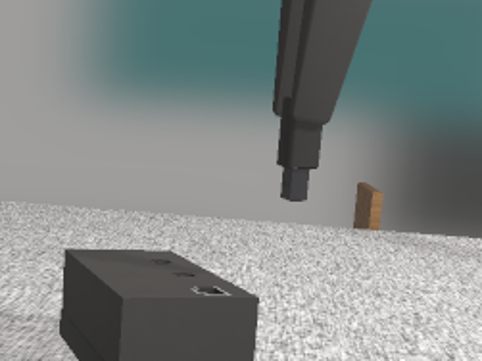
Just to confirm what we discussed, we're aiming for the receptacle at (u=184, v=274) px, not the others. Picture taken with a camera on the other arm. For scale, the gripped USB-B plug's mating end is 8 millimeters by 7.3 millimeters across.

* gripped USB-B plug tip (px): x=294, y=199
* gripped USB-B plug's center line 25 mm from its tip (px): x=300, y=130
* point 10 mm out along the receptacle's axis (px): x=186, y=249
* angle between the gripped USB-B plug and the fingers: 7 deg
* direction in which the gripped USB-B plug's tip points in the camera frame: [-0.06, 0.97, 0.22]
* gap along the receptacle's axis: 32.9 mm
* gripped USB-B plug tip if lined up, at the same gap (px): x=190, y=190
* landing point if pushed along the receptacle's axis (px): x=286, y=287

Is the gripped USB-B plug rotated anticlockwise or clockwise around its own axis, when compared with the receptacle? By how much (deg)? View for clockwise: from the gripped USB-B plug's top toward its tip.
Hard to tell from this view: probably between 7 deg clockwise and 34 deg anticlockwise. A closer look or another angle would help.

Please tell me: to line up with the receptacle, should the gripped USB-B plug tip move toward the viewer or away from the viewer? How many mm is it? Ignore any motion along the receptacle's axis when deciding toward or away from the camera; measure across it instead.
Hard to tell from this view: probably between 1.0 mm away and 17.0 mm away. A closer look or another angle would help.
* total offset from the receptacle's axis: 39.6 mm
